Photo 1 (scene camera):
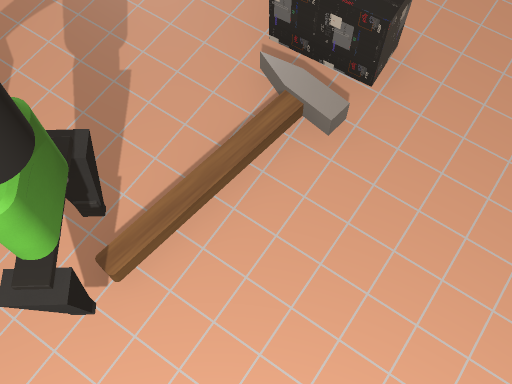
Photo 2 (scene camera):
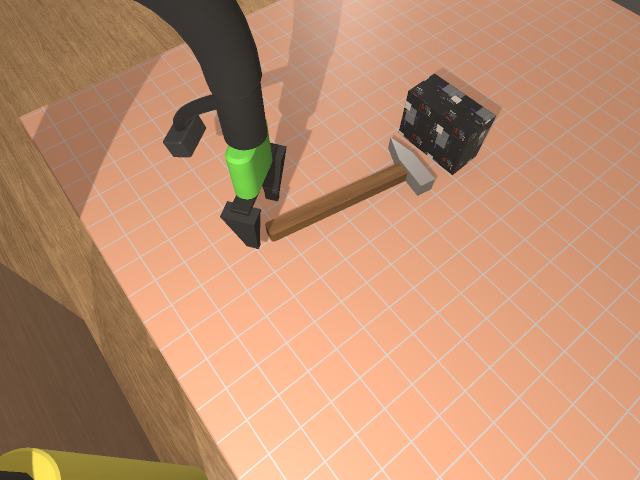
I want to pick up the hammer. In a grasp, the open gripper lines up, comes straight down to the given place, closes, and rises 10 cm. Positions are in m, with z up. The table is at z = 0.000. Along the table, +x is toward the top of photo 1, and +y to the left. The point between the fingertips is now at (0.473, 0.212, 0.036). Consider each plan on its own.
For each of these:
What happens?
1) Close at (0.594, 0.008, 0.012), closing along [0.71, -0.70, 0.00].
The fingers miss it, and close on air.
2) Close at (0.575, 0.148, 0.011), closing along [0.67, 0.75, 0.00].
A finger hits the hammer on the way in.
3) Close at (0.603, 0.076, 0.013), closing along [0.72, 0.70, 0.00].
It's held firmly, and lifts cleanly.
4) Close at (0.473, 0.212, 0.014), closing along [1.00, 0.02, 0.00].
A finger catches its edge, and pushes it aside.
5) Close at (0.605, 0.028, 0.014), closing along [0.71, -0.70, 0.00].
It's held firmly, and lifts cleanly.
